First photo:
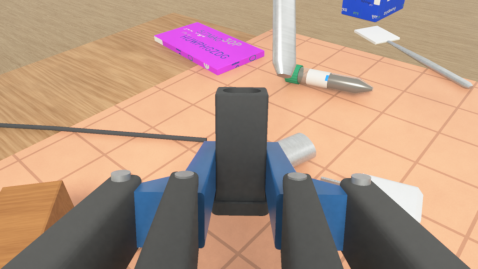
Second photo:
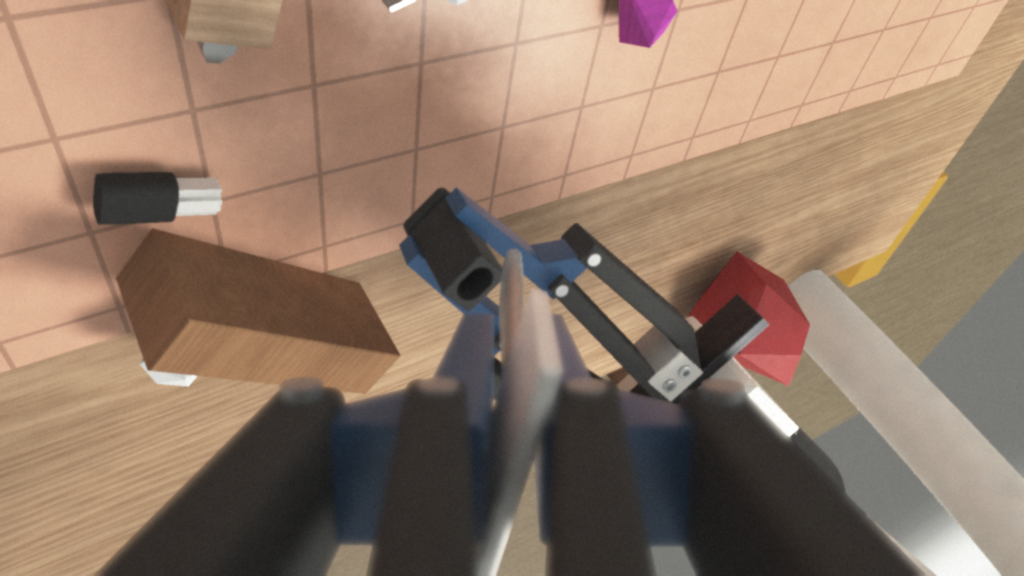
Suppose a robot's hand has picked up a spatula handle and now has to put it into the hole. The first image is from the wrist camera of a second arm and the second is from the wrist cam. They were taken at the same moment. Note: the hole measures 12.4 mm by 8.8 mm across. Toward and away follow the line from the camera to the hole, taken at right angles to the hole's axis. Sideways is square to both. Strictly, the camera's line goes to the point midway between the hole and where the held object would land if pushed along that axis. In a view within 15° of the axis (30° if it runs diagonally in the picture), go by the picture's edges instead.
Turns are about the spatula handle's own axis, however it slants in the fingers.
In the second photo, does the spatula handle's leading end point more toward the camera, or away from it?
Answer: Away
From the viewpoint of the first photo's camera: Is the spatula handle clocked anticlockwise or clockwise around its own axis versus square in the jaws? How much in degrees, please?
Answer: Anticlockwise, 16.6°
